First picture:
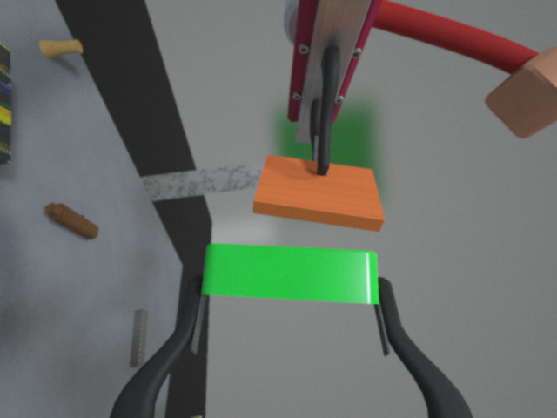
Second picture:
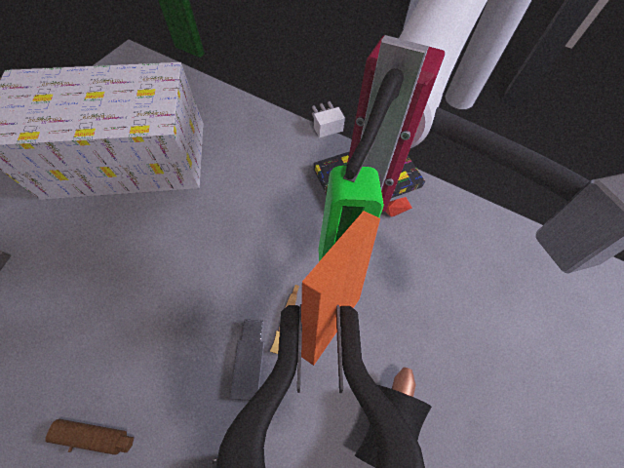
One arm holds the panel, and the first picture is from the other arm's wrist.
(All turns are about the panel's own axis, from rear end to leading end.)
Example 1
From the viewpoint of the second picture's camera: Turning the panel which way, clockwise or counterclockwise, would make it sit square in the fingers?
counterclockwise
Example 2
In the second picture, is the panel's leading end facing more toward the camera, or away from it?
away
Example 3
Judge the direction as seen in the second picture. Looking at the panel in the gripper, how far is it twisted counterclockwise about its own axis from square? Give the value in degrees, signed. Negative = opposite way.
-2
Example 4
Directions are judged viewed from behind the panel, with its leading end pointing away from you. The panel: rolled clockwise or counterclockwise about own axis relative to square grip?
clockwise
